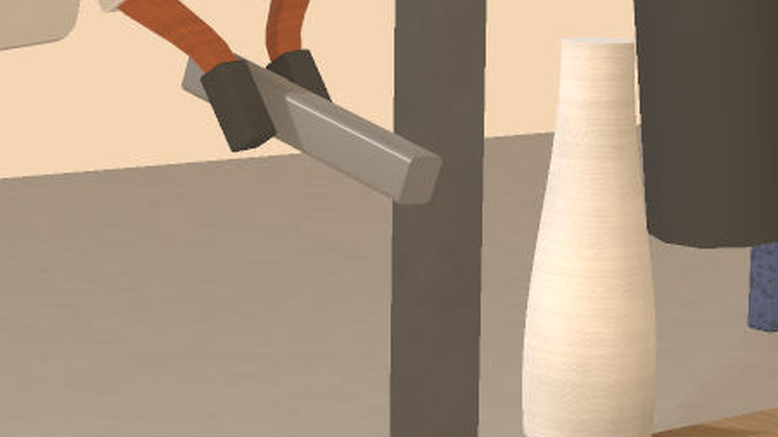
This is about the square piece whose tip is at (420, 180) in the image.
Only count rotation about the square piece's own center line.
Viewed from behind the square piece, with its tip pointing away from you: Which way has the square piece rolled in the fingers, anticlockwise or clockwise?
anticlockwise
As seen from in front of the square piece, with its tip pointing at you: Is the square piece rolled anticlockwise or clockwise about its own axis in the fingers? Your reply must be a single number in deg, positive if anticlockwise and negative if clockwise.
-8
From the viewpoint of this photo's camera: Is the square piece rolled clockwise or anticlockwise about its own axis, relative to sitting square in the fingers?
clockwise
